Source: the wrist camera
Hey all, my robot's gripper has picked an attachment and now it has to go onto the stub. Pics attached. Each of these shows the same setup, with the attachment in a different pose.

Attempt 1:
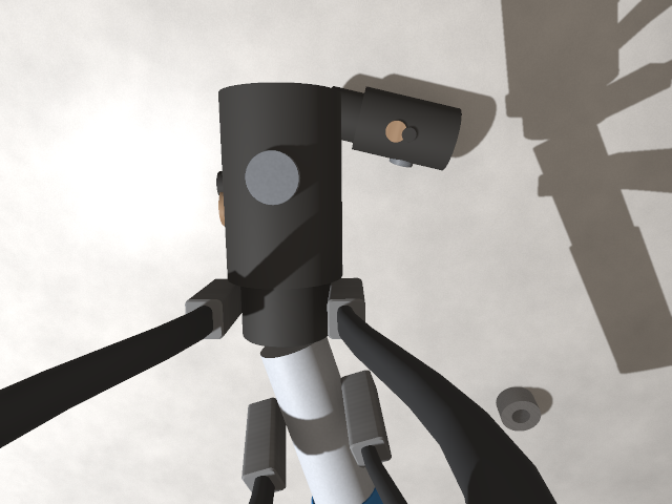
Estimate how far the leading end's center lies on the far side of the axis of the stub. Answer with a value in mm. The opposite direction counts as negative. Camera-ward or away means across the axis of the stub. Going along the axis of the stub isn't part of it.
-1.7

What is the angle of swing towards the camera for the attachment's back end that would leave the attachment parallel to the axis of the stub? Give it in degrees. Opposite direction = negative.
-4
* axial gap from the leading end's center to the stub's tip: 4.1 mm

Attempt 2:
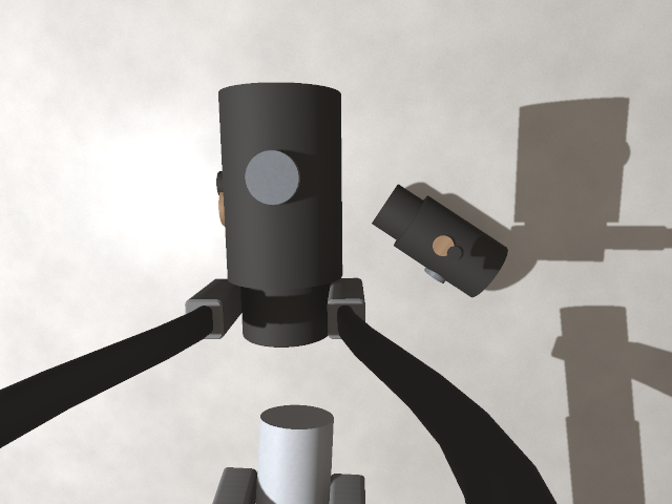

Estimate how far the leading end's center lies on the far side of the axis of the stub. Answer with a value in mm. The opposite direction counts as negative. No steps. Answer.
7.3

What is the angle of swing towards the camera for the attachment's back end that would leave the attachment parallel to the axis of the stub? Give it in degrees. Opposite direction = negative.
-11
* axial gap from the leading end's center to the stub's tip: 23.0 mm

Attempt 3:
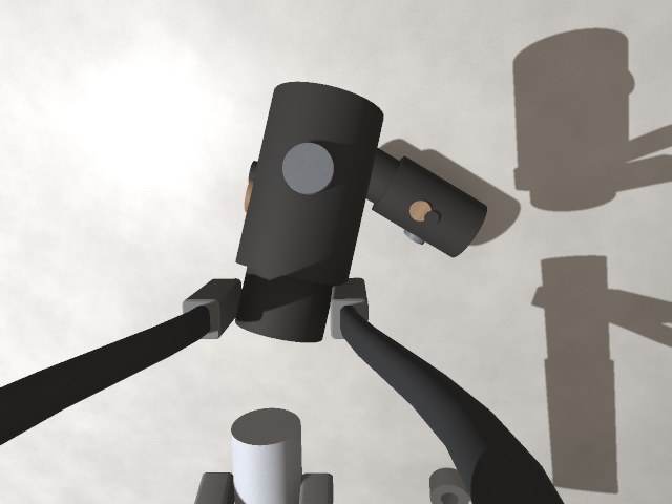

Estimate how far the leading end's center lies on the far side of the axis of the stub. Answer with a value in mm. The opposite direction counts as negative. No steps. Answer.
2.1

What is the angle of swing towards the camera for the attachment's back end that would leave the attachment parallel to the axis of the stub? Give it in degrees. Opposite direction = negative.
8
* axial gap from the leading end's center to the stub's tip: 29.0 mm

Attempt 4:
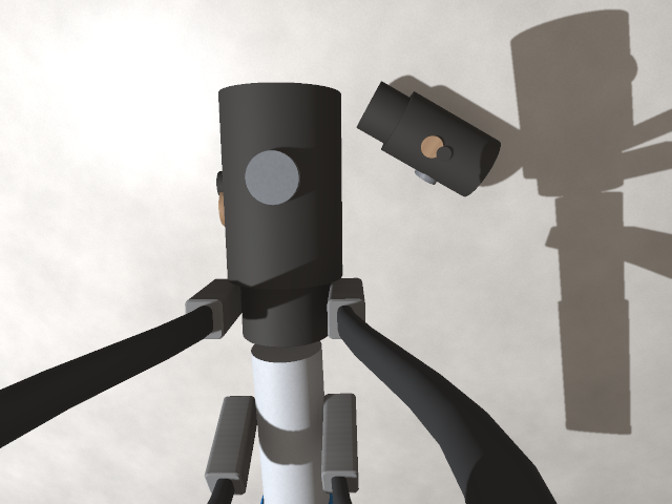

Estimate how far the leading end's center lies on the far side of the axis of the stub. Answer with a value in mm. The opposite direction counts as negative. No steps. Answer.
3.3

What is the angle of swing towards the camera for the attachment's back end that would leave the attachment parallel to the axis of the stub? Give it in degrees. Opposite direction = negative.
3
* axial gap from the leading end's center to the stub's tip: 3.5 mm

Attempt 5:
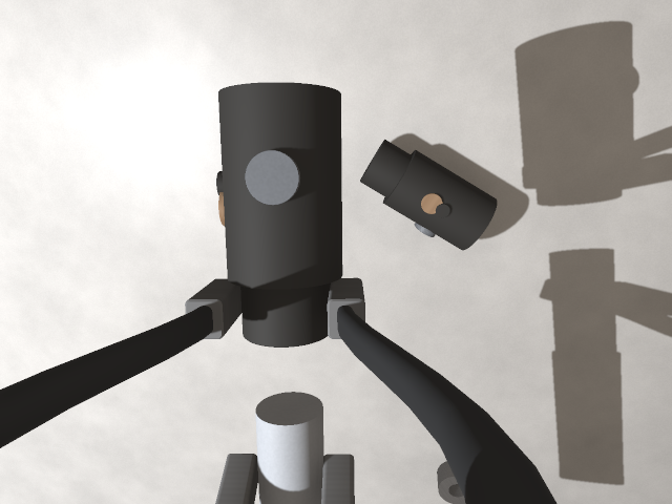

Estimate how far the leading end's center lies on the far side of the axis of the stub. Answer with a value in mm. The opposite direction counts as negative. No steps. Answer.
0.0

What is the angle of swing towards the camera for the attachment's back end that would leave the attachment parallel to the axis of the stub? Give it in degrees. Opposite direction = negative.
0
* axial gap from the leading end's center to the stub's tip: 24.7 mm

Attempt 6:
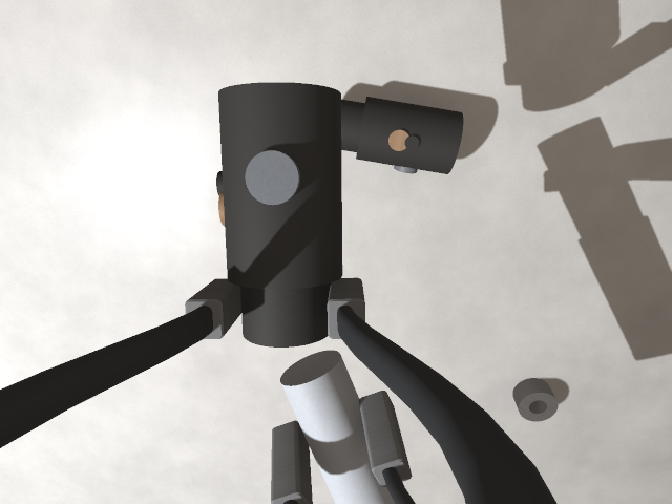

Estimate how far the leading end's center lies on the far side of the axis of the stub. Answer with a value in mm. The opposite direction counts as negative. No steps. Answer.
-5.3
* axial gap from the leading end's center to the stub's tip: 15.5 mm

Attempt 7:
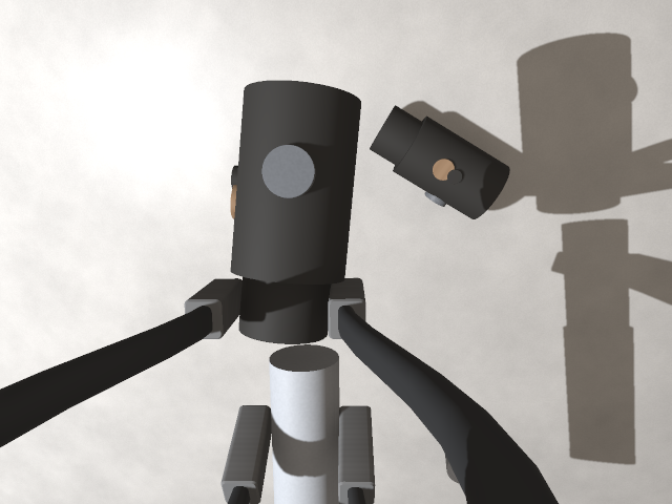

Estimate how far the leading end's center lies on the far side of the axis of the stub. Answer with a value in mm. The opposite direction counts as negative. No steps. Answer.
1.9

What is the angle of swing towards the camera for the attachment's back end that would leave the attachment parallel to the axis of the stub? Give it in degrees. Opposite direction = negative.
4
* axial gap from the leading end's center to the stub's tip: 7.7 mm

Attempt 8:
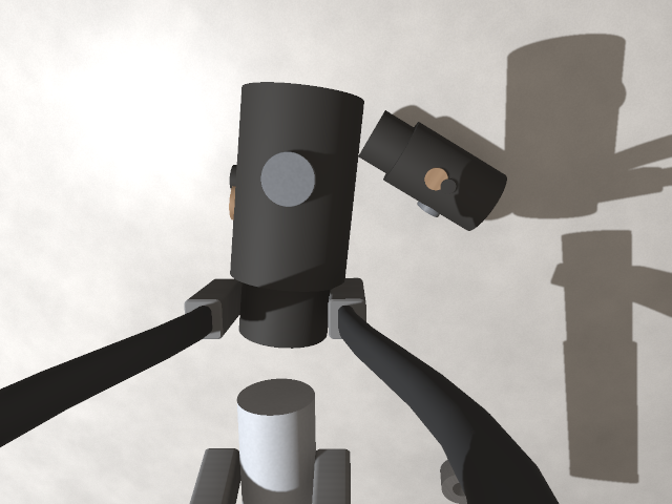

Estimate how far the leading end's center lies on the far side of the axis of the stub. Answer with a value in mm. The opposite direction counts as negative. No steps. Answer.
16.6

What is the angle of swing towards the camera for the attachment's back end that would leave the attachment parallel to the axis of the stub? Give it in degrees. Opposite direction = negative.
-1
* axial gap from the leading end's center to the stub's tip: 12.3 mm
